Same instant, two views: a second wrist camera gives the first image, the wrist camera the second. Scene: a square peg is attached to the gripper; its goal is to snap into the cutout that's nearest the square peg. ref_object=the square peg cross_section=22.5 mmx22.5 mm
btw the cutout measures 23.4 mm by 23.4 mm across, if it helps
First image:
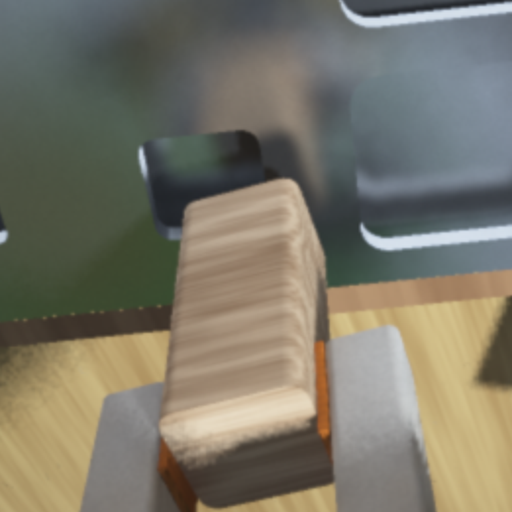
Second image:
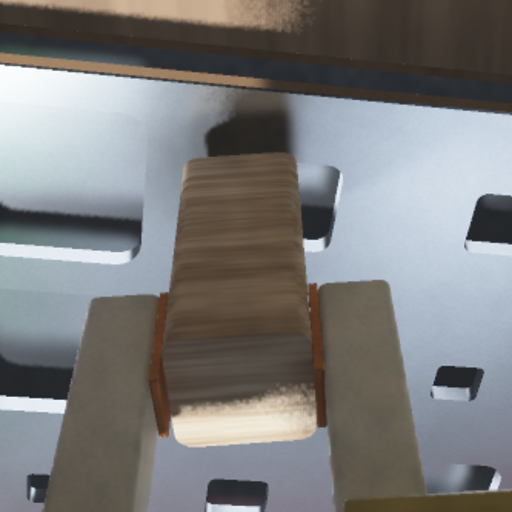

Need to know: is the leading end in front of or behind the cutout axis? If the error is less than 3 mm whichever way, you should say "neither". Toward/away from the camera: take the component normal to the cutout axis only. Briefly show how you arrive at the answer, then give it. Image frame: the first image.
The first image: leading end at (255, 236), cutout at (206, 186)
The second image: leading end at (243, 202), cutout at (282, 206)
Let g be the gap along the axis, d the offset away from the first image's camera, and s the offset to the right in the first image
s ≈ 10.3 mm
In the first image it looks 8.4 mm out along the axis: 0.54 g + 0.84 d - 0.04 s = 8.4
In the second image it looks -1.2 mm out along the axis: 0.61 g - 0.74 d - 0.28 s = -1.2
Solving: g = 8.7 mm, d = 4.9 mm
Final answer: behind
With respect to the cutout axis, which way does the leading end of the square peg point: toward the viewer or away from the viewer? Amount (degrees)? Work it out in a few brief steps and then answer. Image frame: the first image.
If it were straight, the square peg would be seen about 35° from end-on
It's seen about 38° from end-on
Its rear end leans 38 - 35 = 3° away from the viewer, so its leading end points toward the viewer
Final answer: toward, 3 degrees
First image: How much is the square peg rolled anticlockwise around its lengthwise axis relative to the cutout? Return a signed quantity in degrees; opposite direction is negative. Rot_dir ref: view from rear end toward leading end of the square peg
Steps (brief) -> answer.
Across its leading end, its midline runs from (200, 250) to (311, 221)
Matched to the cutout, that would run from (197, 242) to (313, 230)
So it's rolled about 11° anticlockwise
Final answer: +11
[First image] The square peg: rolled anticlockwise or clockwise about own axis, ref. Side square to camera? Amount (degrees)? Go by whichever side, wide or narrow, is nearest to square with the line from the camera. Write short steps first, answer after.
Across its leading end, its midline runs from (200, 250) to (311, 221)
Square to the camera, that would run from (196, 235) to (314, 236)
So it's rolled about 19° anticlockwise
Final answer: anticlockwise, 19 degrees
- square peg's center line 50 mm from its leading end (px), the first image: (251, 445)
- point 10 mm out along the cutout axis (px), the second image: (284, 236)
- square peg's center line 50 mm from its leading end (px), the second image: (241, 386)
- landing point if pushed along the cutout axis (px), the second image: (244, 177)
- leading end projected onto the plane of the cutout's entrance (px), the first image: (256, 210)
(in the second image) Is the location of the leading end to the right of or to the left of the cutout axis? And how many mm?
left, 8.2 mm
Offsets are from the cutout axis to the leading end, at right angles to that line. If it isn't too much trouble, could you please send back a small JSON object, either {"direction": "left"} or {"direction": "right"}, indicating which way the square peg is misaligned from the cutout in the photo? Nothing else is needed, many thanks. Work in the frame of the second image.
{"direction": "left"}
